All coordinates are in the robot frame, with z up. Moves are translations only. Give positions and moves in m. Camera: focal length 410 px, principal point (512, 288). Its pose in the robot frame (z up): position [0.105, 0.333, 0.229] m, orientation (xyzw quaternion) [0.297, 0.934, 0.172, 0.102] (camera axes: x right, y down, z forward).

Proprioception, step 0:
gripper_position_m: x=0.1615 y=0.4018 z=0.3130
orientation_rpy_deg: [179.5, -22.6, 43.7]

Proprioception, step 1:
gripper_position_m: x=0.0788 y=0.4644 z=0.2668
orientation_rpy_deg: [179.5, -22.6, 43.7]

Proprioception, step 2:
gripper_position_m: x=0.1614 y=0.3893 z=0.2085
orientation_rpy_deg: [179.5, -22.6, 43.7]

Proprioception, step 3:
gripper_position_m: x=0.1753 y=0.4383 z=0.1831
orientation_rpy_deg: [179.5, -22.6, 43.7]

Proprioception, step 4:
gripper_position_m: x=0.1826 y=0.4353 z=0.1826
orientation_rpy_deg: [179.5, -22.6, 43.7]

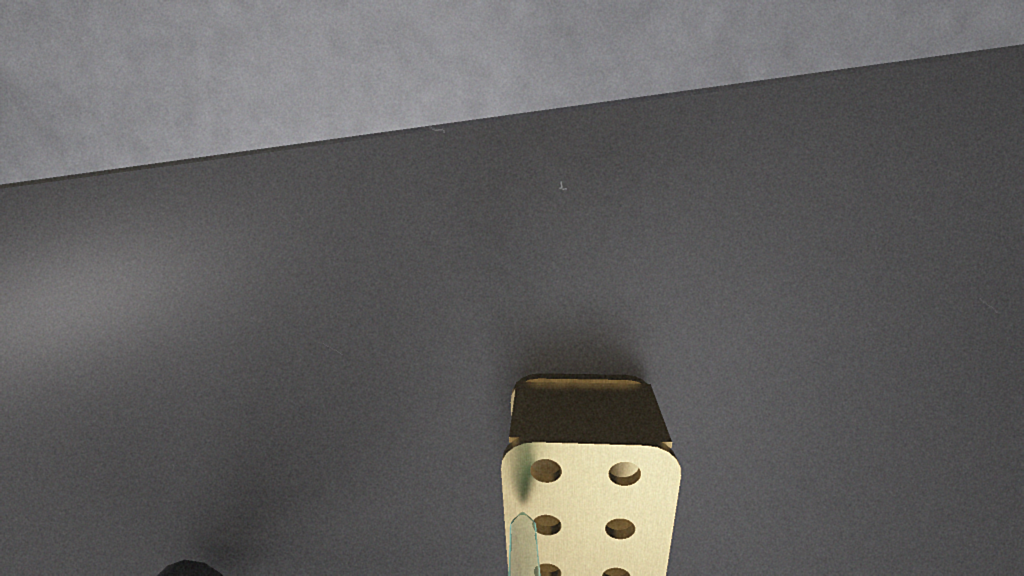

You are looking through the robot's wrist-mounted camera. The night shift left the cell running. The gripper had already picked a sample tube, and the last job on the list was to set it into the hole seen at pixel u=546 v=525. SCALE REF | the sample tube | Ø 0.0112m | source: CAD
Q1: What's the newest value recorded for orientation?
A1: [179.5, -22.6, 43.7]
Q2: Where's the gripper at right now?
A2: x=0.1826 y=0.4353 z=0.1826
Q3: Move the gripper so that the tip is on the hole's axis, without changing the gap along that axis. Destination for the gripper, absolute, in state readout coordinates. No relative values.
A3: x=0.1790 y=0.4490 z=0.1826
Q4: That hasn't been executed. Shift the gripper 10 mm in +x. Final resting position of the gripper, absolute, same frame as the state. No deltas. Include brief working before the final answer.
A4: Now at x=0.1826 y=0.4353 z=0.1826
Move by x=0.0100 y=0.0000 z=0.0000
x: 0.1826 + 0.0100 = 0.1926
y: 0.4353 + 0.0000 = 0.4353
z: 0.1826 + 0.0000 = 0.1826
Answer: x=0.1926 y=0.4353 z=0.1826
